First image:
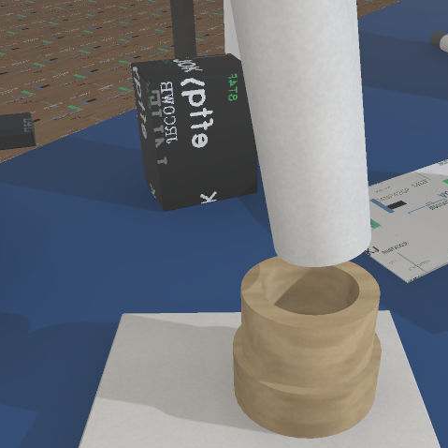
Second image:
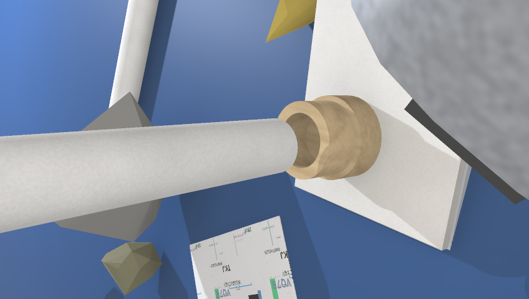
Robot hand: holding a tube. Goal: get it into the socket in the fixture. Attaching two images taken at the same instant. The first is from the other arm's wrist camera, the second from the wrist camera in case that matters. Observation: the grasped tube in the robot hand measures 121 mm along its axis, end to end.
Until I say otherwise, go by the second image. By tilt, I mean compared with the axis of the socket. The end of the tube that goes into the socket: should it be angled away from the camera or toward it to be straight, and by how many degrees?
Toward the camera, 10°
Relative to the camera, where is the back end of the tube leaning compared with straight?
Toward the camera
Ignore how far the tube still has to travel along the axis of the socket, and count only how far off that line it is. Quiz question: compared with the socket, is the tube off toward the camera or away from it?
Away from it
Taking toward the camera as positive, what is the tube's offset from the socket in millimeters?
-2.5 mm
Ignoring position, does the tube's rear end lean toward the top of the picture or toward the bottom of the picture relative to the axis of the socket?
Down
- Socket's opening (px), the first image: (310, 286)
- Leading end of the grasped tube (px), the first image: (322, 240)
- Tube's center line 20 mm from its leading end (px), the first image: (310, 145)
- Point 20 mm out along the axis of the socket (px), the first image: (315, 197)
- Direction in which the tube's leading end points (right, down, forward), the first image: [0.13, 0.82, 0.56]
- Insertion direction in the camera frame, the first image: [-0.04, 0.85, 0.53]
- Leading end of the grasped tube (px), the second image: (275, 145)
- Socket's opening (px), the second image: (299, 140)
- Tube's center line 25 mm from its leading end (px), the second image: (226, 152)
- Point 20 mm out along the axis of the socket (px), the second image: (257, 144)
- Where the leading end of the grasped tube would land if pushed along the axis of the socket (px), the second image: (295, 143)
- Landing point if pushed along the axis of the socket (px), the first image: (319, 282)
